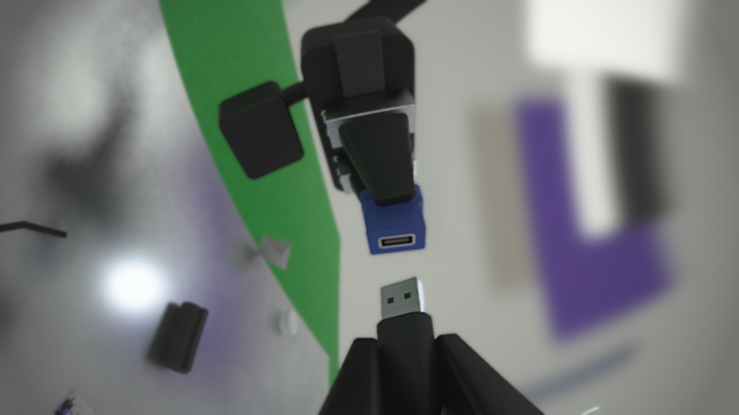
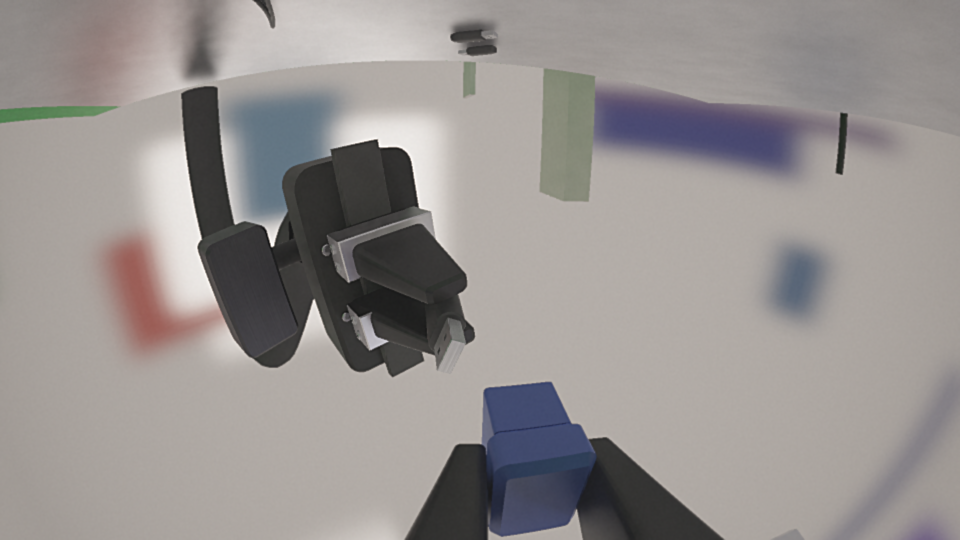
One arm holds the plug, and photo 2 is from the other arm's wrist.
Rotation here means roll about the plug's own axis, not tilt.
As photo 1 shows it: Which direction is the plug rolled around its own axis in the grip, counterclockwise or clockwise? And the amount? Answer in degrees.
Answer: 30° counterclockwise
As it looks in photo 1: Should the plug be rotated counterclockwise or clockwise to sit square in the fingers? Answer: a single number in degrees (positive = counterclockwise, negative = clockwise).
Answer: -30
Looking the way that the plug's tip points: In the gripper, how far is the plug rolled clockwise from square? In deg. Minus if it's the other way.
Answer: -30
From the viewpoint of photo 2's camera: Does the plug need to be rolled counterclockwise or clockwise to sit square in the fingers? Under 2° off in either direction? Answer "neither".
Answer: counterclockwise
